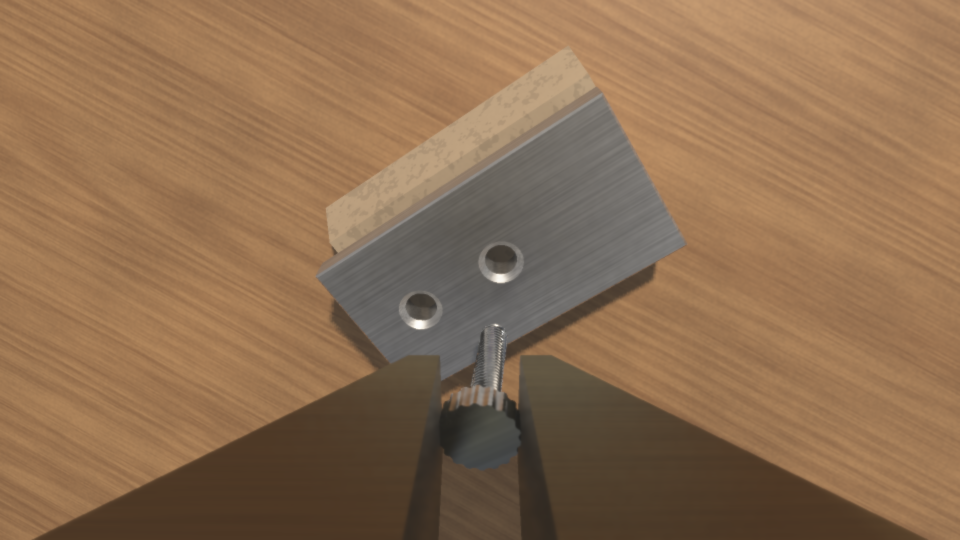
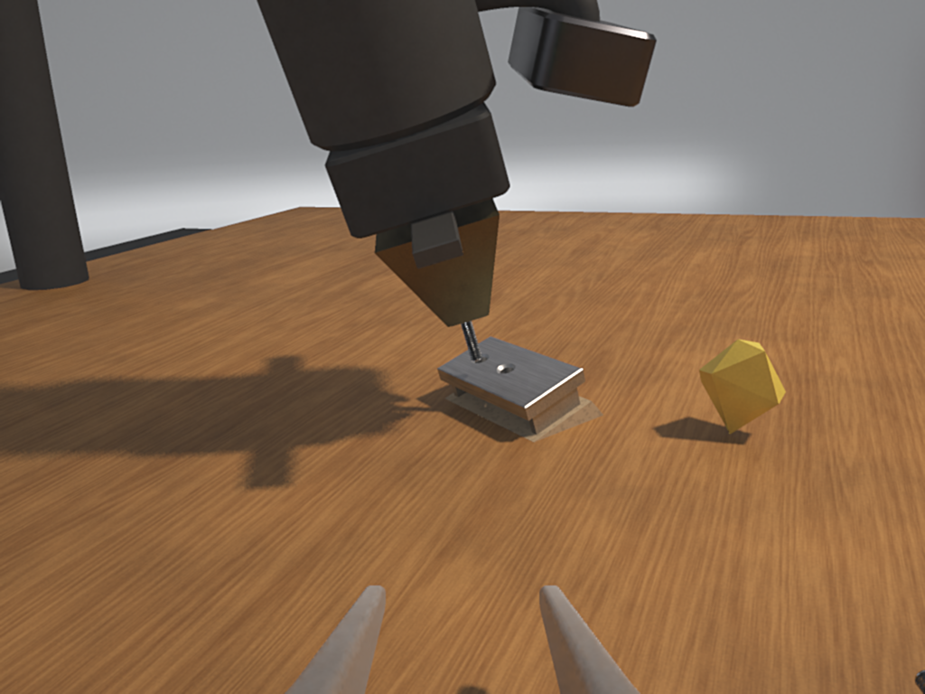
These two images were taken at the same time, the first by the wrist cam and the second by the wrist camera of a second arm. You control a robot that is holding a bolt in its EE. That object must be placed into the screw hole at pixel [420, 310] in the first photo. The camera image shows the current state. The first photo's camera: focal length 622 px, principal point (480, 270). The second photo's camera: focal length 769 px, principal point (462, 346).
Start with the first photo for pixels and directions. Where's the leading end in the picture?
(494, 335)

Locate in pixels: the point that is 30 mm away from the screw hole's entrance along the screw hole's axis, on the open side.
(402, 409)

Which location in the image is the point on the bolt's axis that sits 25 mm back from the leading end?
(480, 426)

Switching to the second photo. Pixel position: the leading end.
(476, 358)

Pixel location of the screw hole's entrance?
(480, 358)

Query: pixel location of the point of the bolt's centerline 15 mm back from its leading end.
(467, 326)

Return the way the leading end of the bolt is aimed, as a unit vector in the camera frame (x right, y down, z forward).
[0.27, 0.90, 0.36]

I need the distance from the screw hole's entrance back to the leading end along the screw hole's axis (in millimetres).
7 mm

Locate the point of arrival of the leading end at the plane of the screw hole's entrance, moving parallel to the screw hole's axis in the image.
(480, 373)

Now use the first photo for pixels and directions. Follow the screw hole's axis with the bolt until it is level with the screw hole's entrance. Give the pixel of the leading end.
(493, 314)

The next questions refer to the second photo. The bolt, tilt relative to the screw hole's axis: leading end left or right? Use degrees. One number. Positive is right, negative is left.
0
